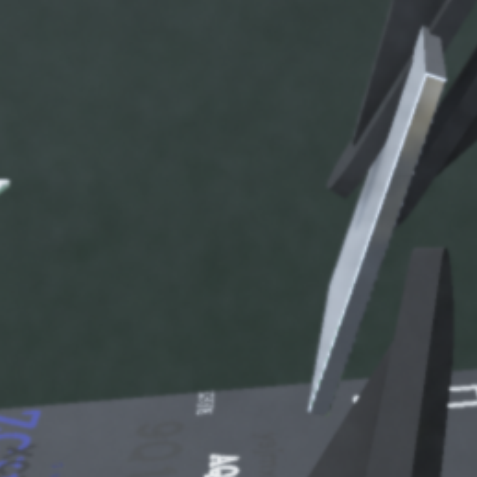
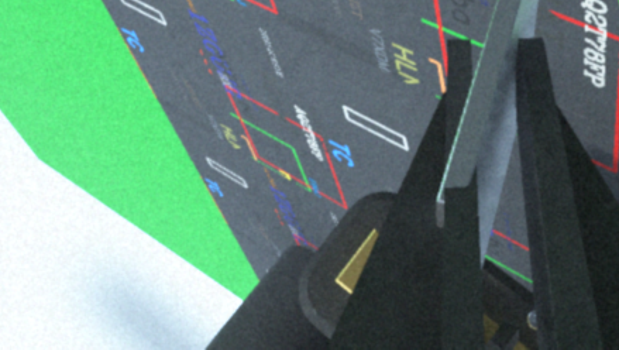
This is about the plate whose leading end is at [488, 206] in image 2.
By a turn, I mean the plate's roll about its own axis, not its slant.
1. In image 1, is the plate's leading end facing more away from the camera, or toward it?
Toward
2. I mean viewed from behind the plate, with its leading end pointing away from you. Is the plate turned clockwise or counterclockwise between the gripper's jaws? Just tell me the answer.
Clockwise
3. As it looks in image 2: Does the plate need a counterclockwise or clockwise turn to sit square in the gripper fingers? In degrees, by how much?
Counterclockwise, 15.1°
